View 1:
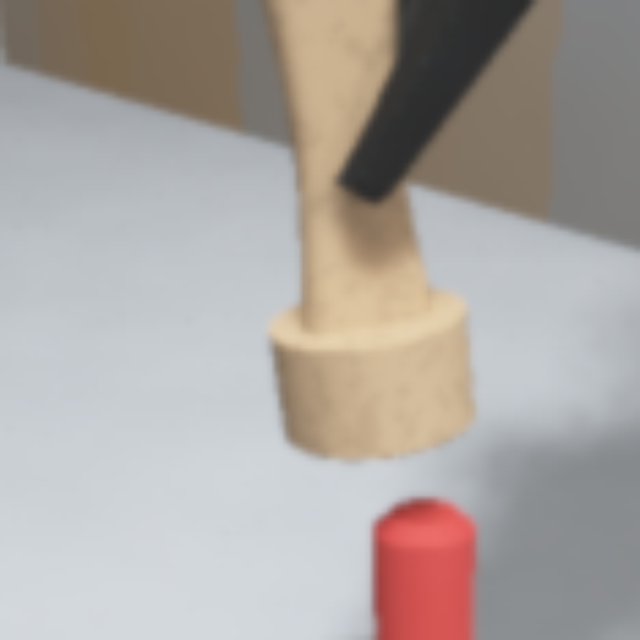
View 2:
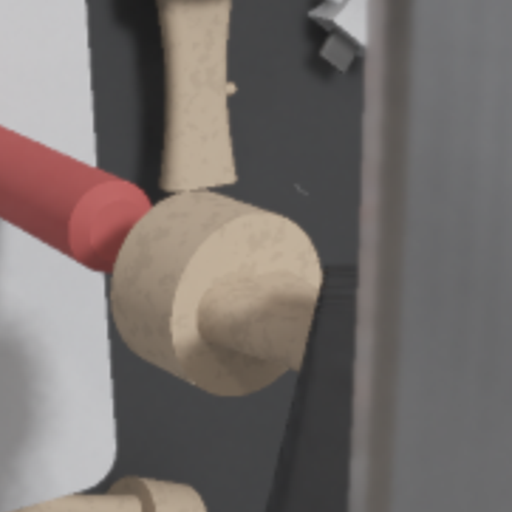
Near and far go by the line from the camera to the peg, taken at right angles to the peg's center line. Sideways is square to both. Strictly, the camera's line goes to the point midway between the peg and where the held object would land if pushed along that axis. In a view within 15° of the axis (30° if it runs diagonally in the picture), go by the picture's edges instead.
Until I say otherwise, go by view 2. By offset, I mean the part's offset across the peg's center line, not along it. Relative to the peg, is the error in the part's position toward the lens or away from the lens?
Away from the lens

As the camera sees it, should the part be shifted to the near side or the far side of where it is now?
the near side

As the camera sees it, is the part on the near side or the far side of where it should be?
the far side

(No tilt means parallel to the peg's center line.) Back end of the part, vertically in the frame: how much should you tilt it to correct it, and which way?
3°, down

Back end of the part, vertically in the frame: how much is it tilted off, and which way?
3°, up

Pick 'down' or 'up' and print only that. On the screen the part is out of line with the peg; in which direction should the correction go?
up

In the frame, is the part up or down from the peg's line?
It's down from the line in the frame.

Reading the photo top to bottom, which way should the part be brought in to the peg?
Toward the top

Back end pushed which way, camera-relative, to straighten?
Toward the camera.
